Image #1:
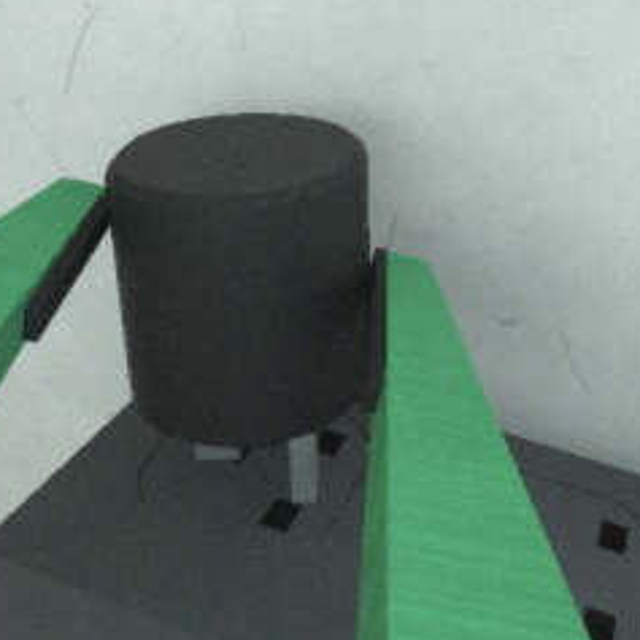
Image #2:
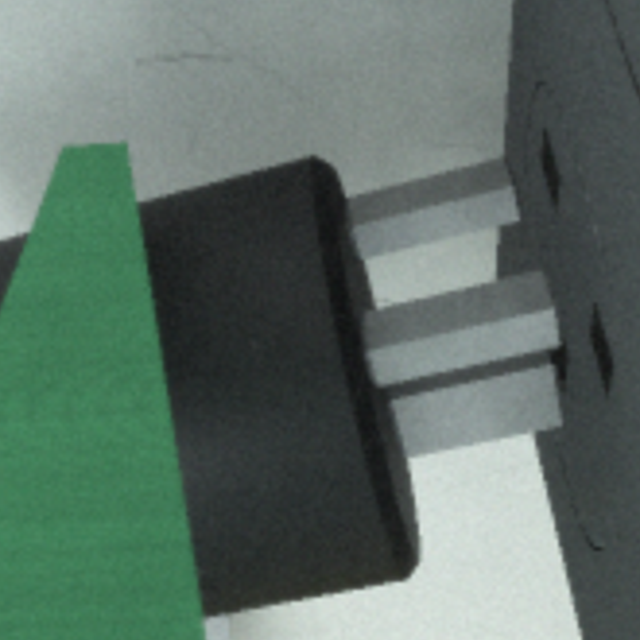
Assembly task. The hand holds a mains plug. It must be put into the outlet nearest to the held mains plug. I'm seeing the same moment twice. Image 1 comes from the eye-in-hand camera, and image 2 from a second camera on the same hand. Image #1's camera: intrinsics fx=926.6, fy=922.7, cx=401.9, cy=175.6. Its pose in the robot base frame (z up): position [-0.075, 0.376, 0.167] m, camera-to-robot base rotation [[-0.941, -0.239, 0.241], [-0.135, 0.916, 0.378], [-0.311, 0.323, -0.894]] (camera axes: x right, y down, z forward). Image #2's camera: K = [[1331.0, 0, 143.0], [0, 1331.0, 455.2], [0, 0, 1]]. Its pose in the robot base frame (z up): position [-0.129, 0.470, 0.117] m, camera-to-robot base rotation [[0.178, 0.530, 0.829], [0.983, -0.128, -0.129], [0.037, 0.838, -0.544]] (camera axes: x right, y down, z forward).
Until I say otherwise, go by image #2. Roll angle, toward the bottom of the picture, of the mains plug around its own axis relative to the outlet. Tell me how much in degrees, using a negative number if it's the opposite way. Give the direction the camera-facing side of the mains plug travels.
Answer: -19
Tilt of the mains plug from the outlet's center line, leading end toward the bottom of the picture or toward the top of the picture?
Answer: up
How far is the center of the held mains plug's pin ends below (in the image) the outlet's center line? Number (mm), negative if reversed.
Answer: +0.3
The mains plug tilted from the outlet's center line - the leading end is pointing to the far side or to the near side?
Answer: near side
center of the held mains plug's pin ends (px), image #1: [260, 454]
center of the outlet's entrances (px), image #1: [260, 460]
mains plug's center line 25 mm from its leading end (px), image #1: [252, 338]
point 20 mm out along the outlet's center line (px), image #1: [269, 372]
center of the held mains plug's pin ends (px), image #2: [548, 323]
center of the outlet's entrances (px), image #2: [565, 318]
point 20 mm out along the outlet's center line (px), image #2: [361, 346]
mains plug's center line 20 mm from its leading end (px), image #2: [348, 369]
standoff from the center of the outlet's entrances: 1.7 mm
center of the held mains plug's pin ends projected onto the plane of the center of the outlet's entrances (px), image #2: [566, 321]
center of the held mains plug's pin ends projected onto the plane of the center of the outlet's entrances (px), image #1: [259, 461]
